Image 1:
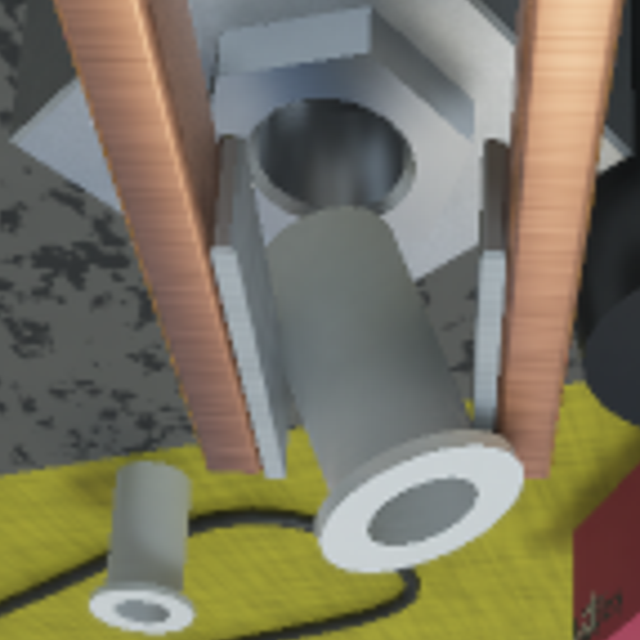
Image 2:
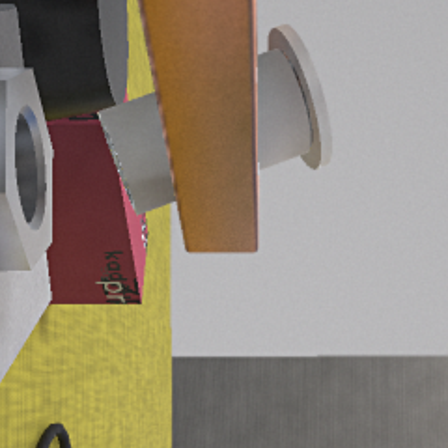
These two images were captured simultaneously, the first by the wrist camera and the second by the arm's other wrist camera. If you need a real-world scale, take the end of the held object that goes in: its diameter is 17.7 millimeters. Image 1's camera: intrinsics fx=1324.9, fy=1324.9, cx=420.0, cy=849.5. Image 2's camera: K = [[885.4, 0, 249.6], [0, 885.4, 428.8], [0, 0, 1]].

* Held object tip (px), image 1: (323, 265)
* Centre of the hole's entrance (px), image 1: (330, 165)
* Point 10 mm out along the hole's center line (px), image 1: (326, 236)
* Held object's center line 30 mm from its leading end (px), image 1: (410, 482)
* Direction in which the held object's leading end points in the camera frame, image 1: [-0.34, -0.91, 0.23]
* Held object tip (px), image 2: (117, 164)
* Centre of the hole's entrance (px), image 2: (31, 169)
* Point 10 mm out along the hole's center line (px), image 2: (90, 168)
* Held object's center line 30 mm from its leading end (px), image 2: (282, 104)
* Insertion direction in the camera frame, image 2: [-1.00, 0.00, 0.01]
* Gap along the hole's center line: 14.9 mm
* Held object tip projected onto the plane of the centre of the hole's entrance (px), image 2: (29, 165)
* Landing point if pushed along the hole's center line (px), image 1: (330, 157)

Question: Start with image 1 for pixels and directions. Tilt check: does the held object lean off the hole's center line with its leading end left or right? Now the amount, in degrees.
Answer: Left, 22°

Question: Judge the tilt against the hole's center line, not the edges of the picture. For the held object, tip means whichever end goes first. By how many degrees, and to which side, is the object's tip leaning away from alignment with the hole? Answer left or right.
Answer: 22 degrees, left

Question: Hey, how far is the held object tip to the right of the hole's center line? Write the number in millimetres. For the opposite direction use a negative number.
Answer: -0.1

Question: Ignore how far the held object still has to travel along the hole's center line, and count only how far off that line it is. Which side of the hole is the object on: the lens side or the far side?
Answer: the lens side

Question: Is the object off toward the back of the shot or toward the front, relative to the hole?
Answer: Toward the front

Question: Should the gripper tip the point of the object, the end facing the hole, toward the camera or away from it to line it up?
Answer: Toward the camera
